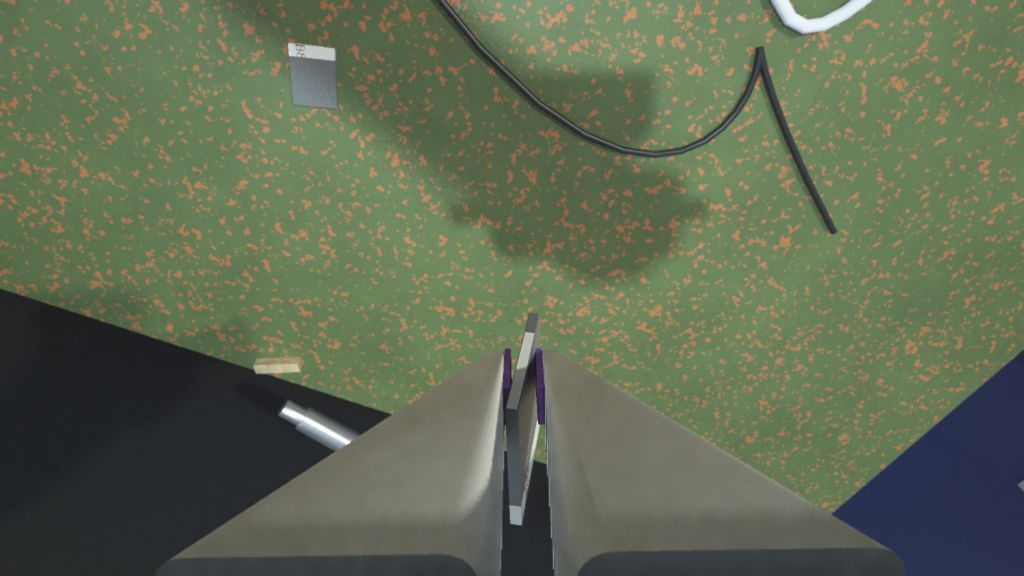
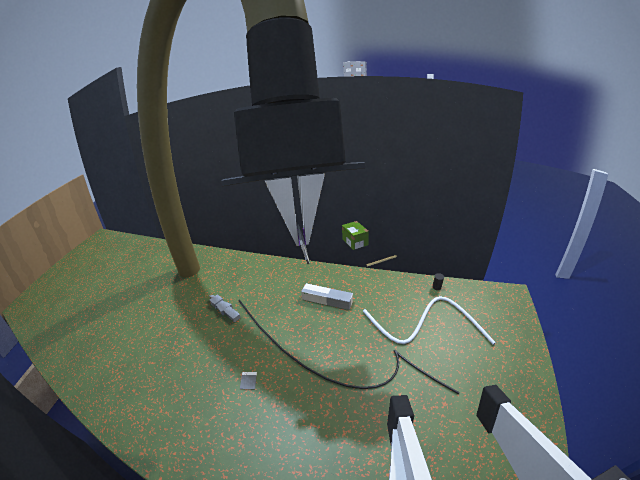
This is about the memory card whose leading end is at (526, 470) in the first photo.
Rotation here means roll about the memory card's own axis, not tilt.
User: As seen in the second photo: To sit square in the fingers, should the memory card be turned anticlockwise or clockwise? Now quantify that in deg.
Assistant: Clockwise, 10°
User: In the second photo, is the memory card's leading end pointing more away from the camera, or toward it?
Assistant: Toward
